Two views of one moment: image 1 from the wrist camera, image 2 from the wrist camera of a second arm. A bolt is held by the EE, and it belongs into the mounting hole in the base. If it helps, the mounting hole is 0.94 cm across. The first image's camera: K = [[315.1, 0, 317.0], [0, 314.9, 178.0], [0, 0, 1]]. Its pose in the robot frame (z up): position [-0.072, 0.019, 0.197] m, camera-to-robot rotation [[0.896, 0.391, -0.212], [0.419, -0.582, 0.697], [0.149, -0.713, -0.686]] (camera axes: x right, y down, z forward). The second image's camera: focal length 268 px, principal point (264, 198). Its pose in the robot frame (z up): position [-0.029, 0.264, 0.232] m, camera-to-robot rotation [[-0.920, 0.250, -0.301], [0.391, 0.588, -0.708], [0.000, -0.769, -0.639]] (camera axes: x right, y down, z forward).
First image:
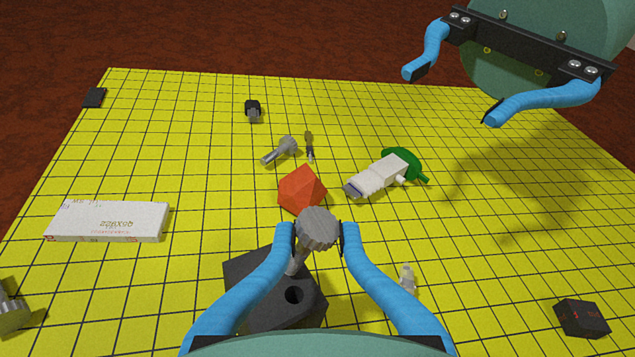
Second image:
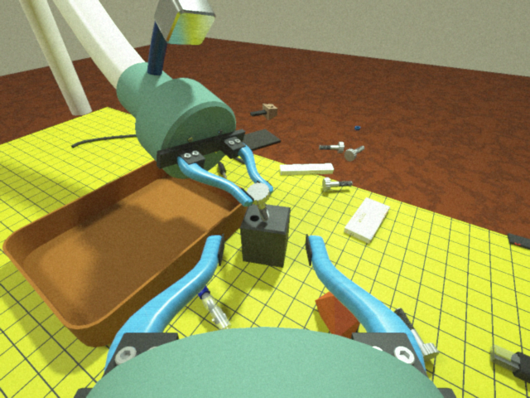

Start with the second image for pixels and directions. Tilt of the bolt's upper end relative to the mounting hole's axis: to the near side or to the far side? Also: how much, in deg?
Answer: Near side, 11°
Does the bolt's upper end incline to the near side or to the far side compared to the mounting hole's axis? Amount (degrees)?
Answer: Near side, 11°
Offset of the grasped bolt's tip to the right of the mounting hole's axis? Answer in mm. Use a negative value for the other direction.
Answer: 10.1
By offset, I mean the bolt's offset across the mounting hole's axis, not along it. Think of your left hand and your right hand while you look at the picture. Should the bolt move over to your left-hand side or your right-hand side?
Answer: It should move over to the left-hand side.
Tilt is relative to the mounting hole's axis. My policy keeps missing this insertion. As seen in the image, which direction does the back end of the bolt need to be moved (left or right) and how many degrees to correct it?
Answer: Right, 10 degrees
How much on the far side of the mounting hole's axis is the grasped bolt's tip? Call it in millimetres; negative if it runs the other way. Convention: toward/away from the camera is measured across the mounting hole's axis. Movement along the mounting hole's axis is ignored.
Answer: -4.9
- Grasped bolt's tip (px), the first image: (289, 268)
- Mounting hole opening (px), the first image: (294, 294)
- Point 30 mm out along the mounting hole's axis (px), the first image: (301, 261)
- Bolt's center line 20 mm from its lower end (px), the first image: (304, 247)
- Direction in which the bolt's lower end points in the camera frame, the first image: [-0.39, 0.67, 0.63]
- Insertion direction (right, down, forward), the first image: [-0.15, 0.71, 0.69]
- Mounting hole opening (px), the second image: (254, 218)
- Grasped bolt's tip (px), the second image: (265, 217)
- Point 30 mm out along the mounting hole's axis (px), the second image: (253, 193)
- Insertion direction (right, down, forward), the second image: [0.00, 0.77, 0.64]
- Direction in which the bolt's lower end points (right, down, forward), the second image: [0.16, 0.62, 0.76]
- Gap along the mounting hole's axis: 5.0 mm
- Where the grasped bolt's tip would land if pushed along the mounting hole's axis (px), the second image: (265, 221)
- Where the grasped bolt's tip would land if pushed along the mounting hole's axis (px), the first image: (288, 273)
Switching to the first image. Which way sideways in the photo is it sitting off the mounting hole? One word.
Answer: left
